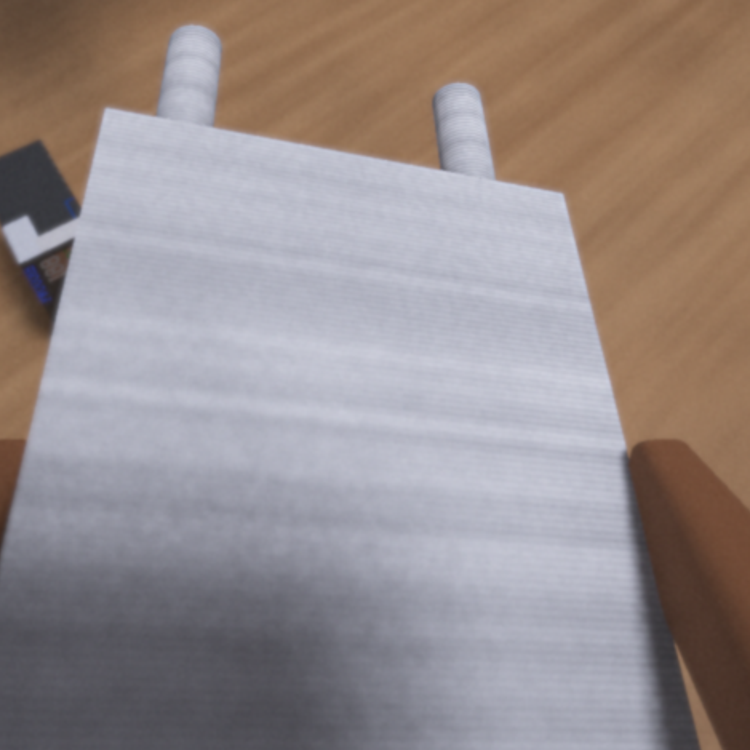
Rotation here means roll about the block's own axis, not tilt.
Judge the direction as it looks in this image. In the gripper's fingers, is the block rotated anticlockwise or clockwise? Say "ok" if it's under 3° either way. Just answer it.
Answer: Clockwise
